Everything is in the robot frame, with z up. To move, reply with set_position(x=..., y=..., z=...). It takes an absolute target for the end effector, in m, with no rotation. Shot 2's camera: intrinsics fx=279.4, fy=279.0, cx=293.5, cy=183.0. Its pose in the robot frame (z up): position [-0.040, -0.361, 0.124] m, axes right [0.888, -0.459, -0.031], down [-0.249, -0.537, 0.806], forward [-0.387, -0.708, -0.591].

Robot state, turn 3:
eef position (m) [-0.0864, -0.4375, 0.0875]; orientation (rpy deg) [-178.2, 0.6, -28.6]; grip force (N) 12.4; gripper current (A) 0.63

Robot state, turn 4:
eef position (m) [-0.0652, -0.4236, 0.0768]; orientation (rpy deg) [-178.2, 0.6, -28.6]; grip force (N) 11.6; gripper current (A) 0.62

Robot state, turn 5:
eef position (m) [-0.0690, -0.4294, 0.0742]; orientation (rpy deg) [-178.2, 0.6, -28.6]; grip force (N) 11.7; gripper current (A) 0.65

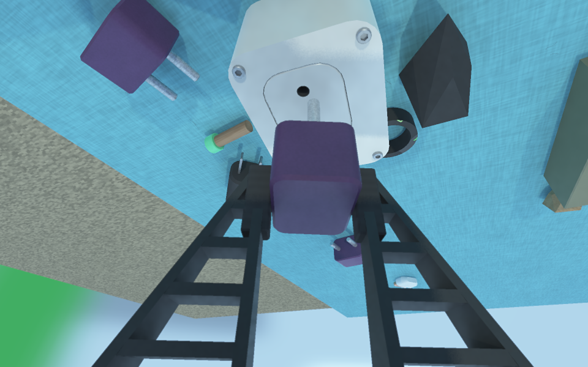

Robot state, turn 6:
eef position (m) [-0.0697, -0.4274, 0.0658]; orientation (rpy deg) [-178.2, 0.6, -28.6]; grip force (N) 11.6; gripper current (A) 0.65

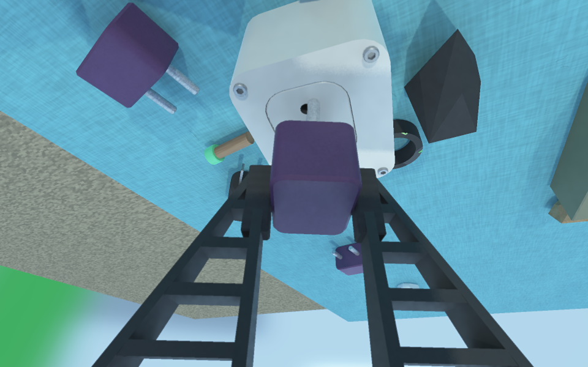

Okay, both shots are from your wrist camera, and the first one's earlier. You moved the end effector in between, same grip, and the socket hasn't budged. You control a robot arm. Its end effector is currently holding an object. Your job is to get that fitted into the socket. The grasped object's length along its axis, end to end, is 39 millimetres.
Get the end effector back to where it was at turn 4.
set_position(x=-0.0652, y=-0.4236, z=0.0768)
